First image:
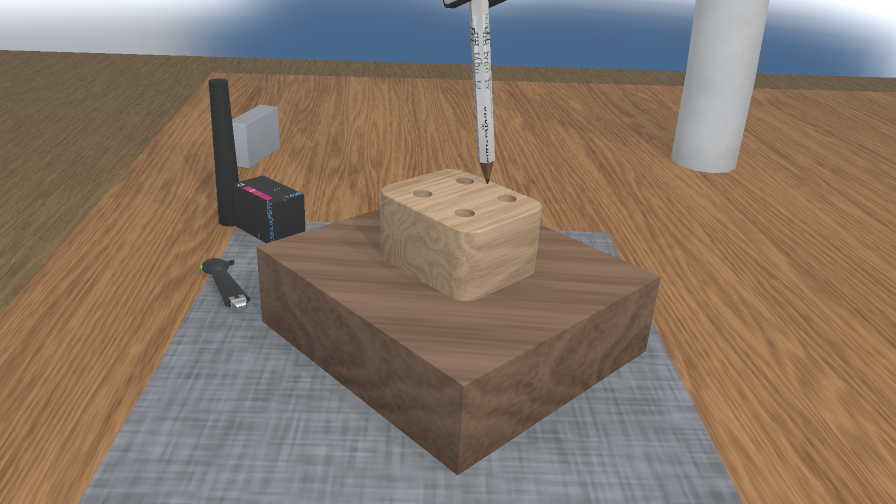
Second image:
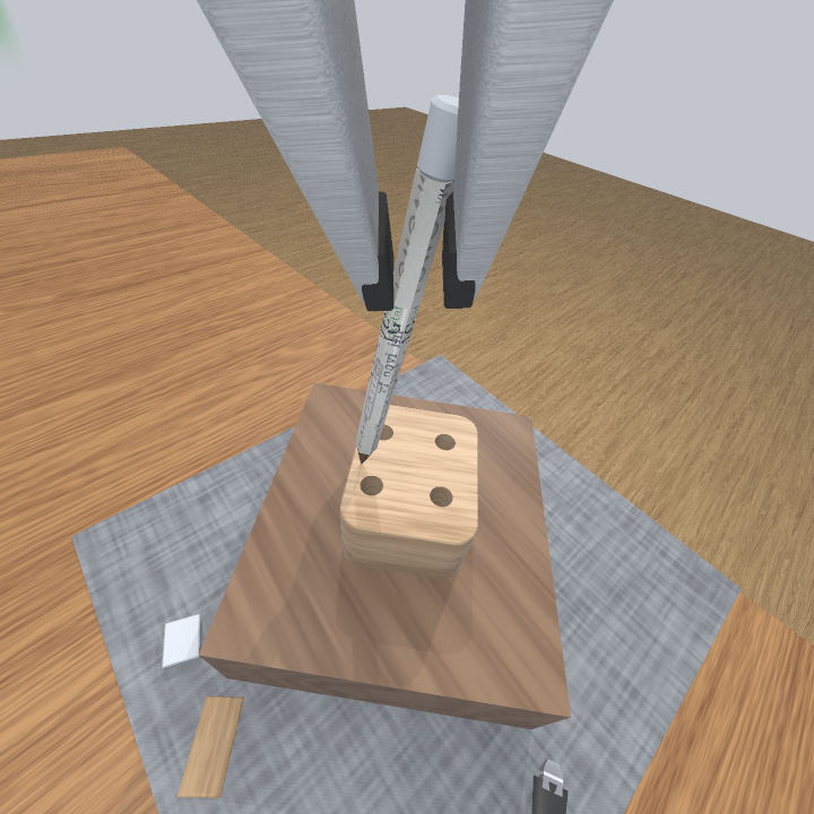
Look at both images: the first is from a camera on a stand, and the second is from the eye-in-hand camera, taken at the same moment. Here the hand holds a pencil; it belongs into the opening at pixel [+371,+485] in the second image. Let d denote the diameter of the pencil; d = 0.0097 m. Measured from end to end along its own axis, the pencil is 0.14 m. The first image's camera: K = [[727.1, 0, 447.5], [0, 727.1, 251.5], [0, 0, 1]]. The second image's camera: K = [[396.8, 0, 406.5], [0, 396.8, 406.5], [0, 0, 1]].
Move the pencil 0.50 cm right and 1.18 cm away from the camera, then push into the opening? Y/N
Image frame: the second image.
No. That move goes the wrong way. Swing the pencil's tail end 7° left and 3° away from the camera, pivoting on its leading end. Shift the pencil 0.50 cm right and 1.18 cm towards the camera. Then slide it straight in.
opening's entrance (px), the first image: (464, 180)
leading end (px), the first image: (487, 183)
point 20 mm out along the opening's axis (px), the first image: (467, 146)
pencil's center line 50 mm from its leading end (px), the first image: (483, 95)
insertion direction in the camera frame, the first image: [-0.05, 0.89, 0.45]
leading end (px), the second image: (361, 463)
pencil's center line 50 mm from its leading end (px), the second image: (379, 392)
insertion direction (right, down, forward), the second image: [-0.10, 0.69, 0.72]
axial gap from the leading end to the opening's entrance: 0.02 cm
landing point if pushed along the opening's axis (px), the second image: (361, 463)
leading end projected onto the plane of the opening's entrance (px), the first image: (487, 184)
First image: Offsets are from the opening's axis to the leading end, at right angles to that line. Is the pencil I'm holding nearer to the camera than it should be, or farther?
It's nearer than it should be.
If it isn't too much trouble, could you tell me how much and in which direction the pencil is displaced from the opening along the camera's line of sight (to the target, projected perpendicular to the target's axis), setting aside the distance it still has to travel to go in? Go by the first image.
2.4 mm toward the camera
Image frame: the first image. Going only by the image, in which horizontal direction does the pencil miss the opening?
Rightward
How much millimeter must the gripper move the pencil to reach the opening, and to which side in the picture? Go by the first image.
12.6 mm to the left
